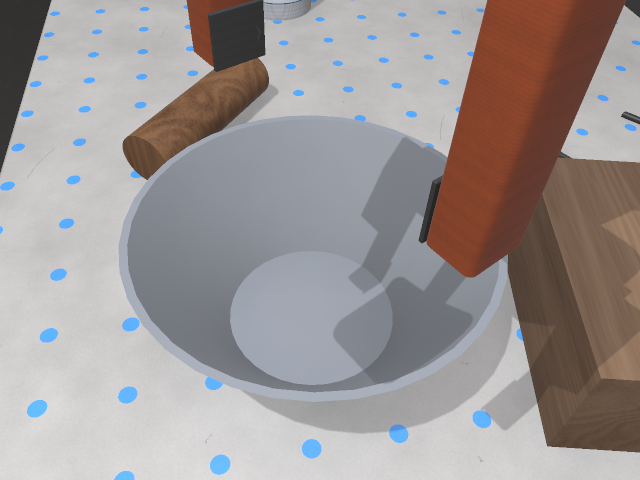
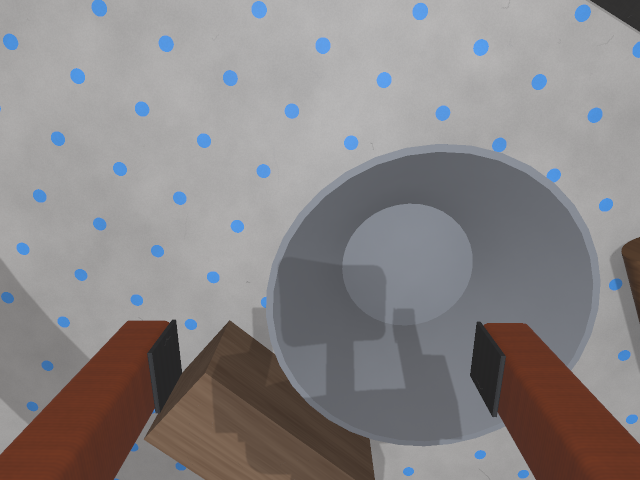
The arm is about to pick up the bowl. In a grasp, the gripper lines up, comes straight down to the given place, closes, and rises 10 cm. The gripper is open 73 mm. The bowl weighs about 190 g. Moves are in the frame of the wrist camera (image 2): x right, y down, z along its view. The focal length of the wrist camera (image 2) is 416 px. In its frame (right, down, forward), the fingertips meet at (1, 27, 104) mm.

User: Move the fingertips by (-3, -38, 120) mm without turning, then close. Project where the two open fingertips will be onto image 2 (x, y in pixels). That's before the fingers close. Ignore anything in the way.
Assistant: (249, 218) and (385, 219)

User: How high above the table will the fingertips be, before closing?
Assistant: 40 mm

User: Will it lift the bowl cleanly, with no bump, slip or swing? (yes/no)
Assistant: no

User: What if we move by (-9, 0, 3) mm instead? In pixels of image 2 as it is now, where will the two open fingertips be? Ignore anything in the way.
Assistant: (148, 343) and (433, 346)
